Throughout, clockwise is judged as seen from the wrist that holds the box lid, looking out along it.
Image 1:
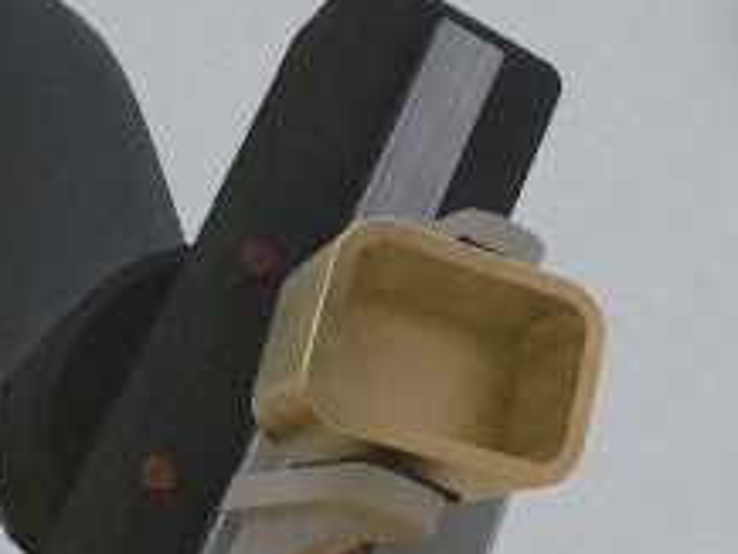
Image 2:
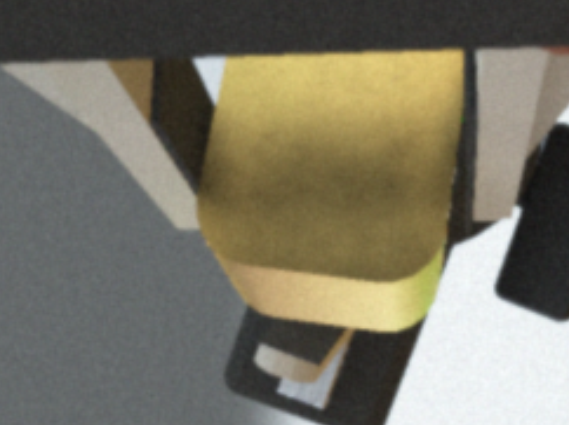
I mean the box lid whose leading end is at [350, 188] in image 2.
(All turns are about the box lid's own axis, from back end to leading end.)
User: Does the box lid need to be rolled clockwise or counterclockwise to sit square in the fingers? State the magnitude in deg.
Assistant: counterclockwise, 9°
